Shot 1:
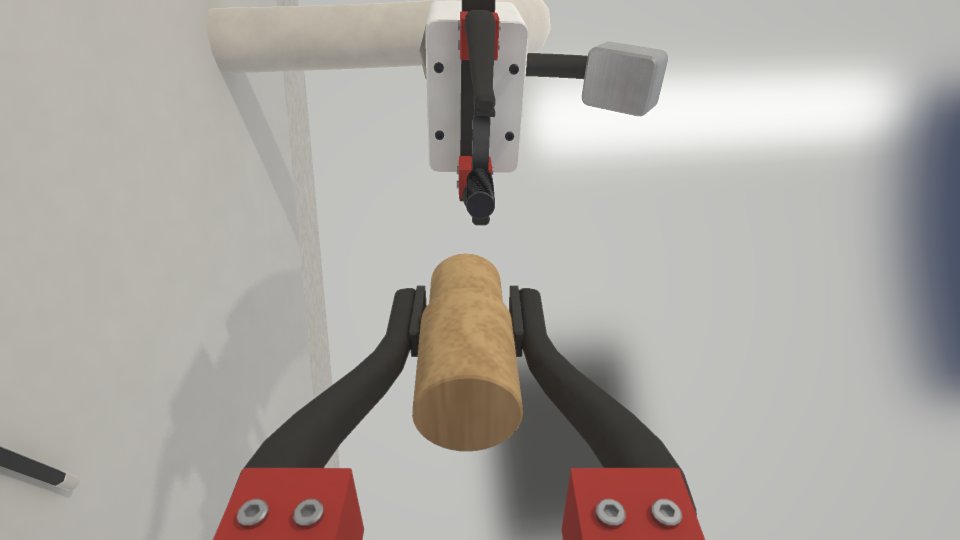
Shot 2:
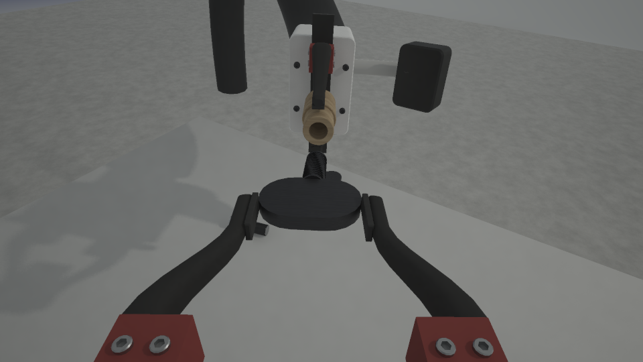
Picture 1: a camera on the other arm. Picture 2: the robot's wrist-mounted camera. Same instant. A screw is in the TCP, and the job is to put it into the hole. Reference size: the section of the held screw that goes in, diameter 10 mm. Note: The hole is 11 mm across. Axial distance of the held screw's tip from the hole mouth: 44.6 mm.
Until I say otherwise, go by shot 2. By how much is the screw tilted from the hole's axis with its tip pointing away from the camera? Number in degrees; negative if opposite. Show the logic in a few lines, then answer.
If it were straight, the screw would be seen about 28° from end-on
It's seen about 27° from end-on
Its back end leans 28 - 27 = 1° towards the camera, so its tip points away from the camera
Answer: +1
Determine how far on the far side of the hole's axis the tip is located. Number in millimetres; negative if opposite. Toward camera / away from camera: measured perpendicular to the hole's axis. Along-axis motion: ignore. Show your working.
Shot 2: tip at (316, 159), hole at (318, 131)
Shot 1: tip at (480, 205), hole at (465, 282)
Let g be the gap along the axis, d the offset away from shot 2's camera, and s the offset to the right in shot 2
s ≈ 0.2 mm
In shot 2 it looks 13.3 mm out along the axis: 0.41 g + 0.91 d = 13.3
In shot 1 it looks 25.4 mm out along the axis: 0.56 g - 0.02 d + 0.83 s = 25.4
Solving: g = 44.9 mm, d = -5.6 mm
Answer: -5.6
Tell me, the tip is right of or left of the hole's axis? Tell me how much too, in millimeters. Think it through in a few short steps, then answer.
Tip at (316, 159), hole at (318, 131)
Gap along the axis ≈ 44.6 mm
Pushed straight in, it lands at (319, 122)
Its miss has a component of 0.3 px right
Scale that way ≈ 1.73 px/mm
Offset = 0.3 / 1.73 = 0.2 mm
Answer: right, 0.2 mm
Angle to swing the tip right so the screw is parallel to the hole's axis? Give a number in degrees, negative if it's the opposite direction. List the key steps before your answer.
Tip at (316, 159)
30 mm back along its center line: (311, 194)
If it were straight, that would be at (314, 195)
The difference has a component of 2.8 px left
At about 2.51 px/mm, that's 2.8 / 2.51 = 1.1 mm
Its back end leans asin(1.1 / 30) = 2° that way, so its tip points right
Answer: -2
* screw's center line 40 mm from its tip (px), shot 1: (479, 164)
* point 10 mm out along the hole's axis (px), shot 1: (465, 262)
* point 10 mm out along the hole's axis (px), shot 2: (317, 138)
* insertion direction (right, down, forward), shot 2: [0.02, -0.55, 0.84]
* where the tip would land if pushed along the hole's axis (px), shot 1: (485, 281)
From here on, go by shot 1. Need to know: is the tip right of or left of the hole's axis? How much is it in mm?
right, 5.2 mm
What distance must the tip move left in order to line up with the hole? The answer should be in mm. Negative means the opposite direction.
+5.2
